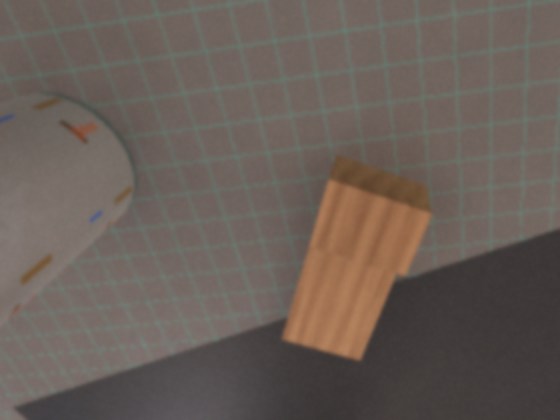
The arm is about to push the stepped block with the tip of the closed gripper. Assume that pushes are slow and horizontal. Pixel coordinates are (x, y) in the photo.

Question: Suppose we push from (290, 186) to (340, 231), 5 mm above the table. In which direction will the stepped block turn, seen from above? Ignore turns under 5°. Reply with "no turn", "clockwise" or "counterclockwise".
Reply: no turn
